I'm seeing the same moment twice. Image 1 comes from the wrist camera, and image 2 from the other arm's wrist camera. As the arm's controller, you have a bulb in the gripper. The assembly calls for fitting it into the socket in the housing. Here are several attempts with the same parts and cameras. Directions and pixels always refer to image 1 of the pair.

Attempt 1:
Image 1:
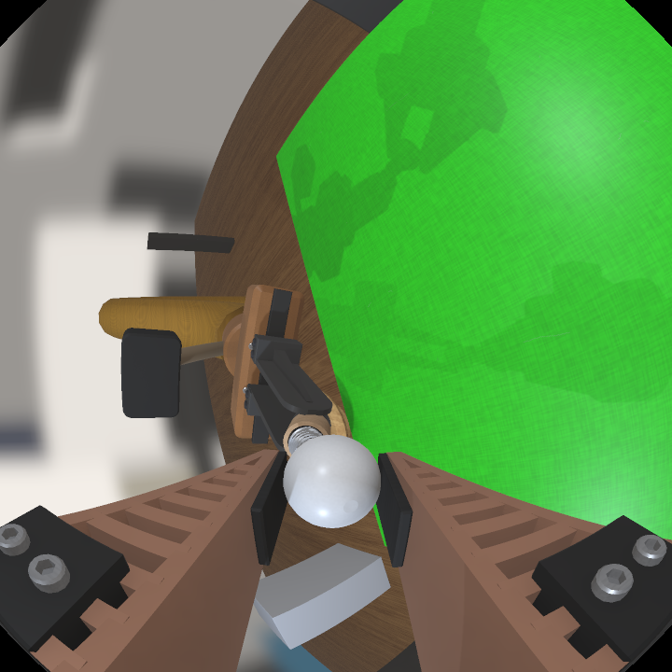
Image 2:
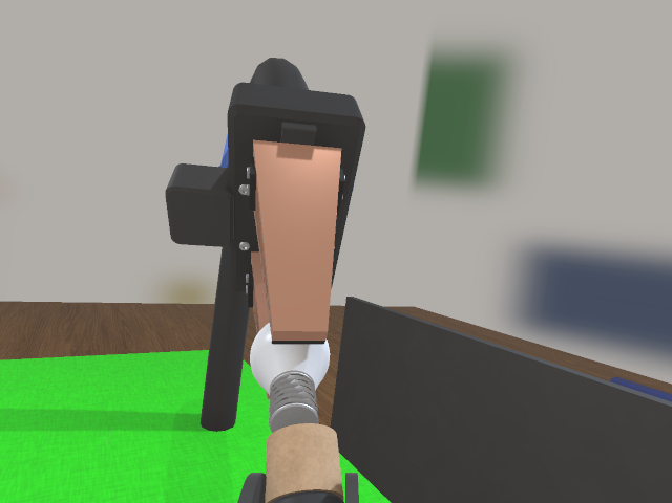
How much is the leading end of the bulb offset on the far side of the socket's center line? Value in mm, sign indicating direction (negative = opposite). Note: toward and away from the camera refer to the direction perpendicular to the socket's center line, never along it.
-1.9

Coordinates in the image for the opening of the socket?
(306, 443)

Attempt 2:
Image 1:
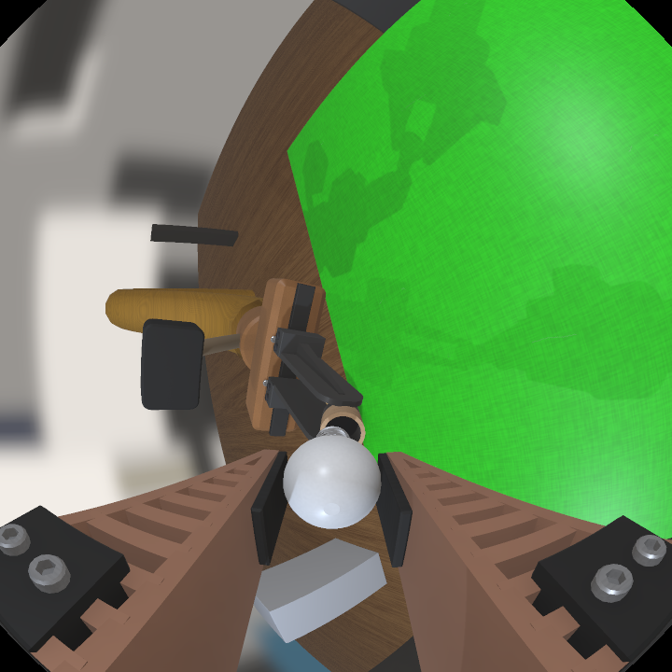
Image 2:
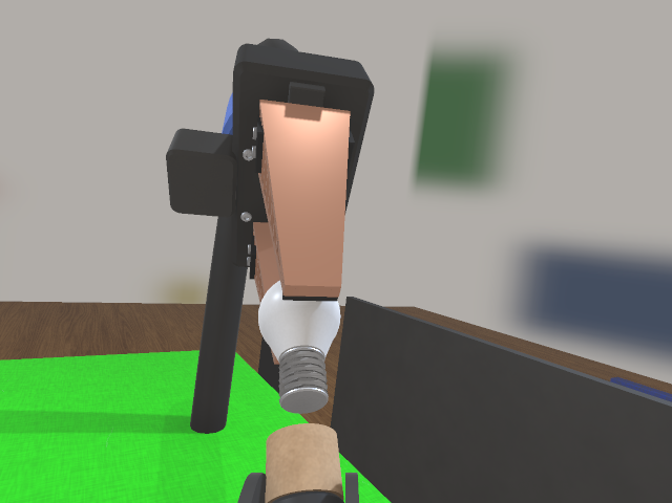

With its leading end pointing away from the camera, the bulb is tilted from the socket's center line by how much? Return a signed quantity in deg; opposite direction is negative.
0.0

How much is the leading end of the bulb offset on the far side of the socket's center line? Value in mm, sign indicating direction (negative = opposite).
0.3

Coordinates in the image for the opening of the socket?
(342, 433)
